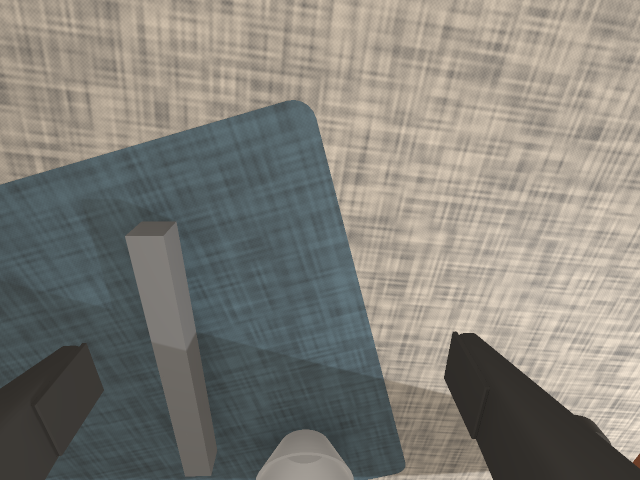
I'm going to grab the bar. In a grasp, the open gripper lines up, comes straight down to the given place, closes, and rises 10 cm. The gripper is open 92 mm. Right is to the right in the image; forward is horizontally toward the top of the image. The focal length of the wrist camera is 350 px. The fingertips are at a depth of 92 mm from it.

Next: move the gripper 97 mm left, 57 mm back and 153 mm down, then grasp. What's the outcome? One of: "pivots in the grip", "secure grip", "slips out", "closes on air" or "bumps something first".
secure grip

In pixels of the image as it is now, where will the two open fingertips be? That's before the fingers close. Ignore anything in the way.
(95, 269) and (224, 266)
